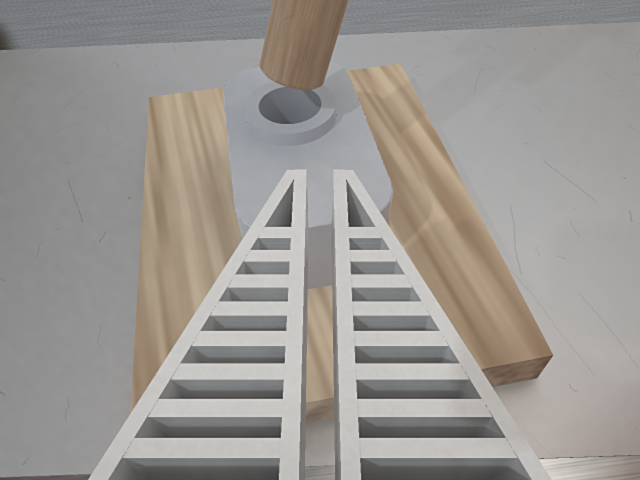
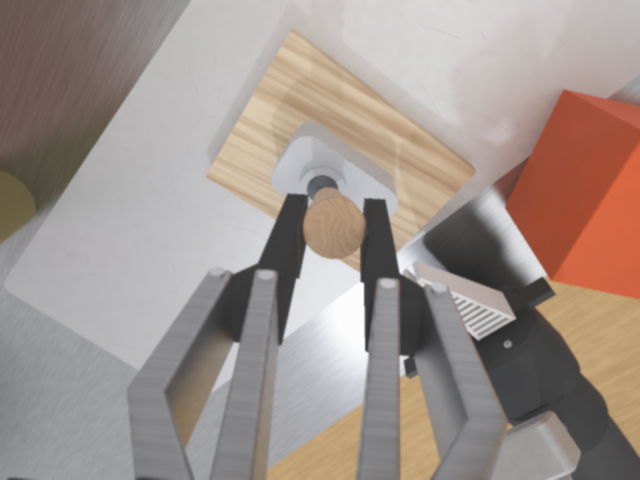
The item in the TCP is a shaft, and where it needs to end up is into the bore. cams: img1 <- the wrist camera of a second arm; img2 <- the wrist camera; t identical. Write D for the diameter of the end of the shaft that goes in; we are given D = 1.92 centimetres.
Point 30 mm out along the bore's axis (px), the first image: (281, 11)

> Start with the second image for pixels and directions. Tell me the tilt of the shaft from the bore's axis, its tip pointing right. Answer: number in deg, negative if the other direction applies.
-2

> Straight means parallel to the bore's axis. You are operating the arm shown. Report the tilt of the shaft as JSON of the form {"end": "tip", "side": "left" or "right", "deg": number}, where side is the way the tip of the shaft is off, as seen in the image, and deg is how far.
{"end": "tip", "side": "left", "deg": 2}
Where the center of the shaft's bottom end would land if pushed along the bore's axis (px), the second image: (329, 193)
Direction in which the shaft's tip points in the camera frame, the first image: [-0.27, 0.75, 0.60]

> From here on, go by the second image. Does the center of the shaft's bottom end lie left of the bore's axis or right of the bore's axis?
Right

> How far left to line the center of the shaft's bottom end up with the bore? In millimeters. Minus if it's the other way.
4.9
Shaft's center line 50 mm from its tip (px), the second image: (331, 214)

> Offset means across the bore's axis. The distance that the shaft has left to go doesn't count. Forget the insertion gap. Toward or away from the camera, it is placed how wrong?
Too far away from the camera

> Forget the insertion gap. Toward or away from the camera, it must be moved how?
Toward the camera
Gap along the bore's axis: 13.2 mm
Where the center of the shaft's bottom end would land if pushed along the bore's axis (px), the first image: (294, 113)
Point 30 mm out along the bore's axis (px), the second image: (318, 212)
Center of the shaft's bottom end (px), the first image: (291, 76)

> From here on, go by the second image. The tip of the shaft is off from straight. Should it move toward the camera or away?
toward
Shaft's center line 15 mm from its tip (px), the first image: (304, 24)
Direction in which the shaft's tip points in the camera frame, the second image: [0.00, -0.19, 0.98]
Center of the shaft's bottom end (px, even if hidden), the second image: (328, 203)
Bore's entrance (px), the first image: (290, 104)
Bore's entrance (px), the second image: (322, 189)
